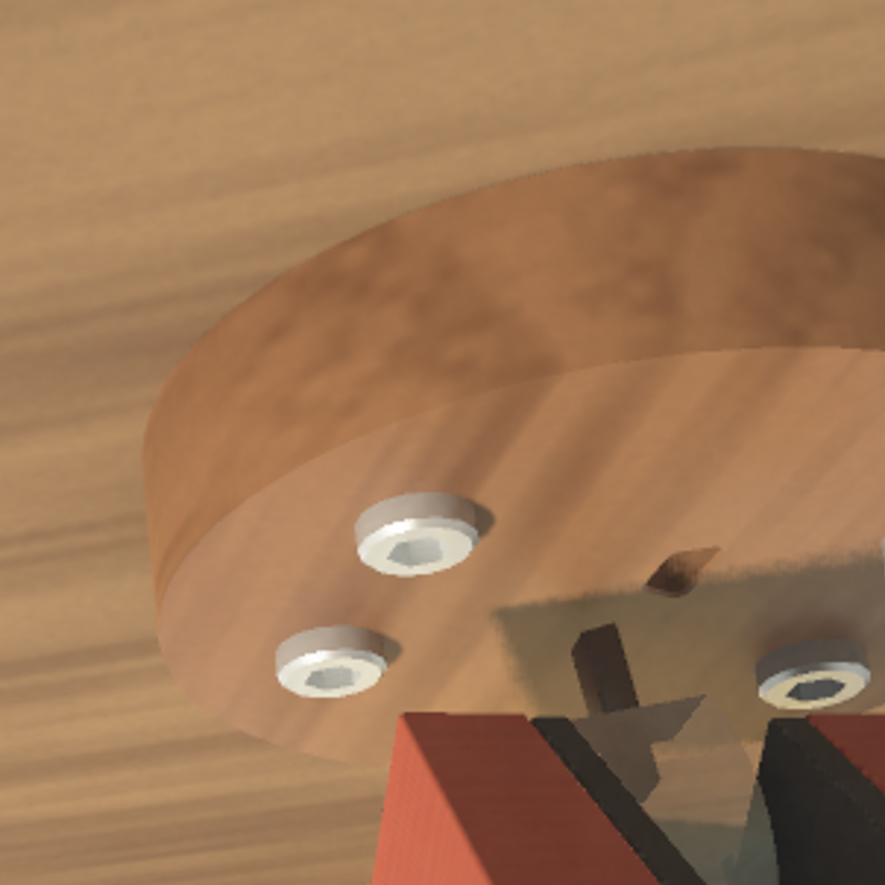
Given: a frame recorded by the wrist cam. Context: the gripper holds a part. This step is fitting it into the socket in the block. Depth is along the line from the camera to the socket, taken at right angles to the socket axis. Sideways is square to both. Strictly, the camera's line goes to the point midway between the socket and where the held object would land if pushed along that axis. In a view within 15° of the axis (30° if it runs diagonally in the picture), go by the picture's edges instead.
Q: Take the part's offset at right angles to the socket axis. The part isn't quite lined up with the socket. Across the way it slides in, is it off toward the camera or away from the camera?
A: away
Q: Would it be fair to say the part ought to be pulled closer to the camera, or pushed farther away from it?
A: pulled
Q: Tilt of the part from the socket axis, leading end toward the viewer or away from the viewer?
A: toward
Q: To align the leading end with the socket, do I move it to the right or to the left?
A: right
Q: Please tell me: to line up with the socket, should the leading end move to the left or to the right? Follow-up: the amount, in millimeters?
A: right, 4.2 mm
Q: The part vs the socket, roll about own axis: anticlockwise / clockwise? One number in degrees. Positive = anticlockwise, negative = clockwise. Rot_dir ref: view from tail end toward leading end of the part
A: 13
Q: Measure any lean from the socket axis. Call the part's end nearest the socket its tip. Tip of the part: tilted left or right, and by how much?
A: Left by 5°
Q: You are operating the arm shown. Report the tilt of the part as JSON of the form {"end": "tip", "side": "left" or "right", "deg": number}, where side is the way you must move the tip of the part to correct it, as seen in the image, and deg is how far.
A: {"end": "tip", "side": "right", "deg": 5}
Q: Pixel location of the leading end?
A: [591, 638]
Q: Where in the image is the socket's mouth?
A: [680, 572]
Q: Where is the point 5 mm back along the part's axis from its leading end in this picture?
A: [620, 742]
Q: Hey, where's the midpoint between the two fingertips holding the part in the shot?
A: [636, 857]
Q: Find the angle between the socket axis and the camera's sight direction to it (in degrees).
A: 65°
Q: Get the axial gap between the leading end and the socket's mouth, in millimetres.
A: 1.5 mm
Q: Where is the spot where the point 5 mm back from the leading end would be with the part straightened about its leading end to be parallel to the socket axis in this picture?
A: [608, 739]
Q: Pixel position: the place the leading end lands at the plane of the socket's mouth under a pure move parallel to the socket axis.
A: [586, 609]
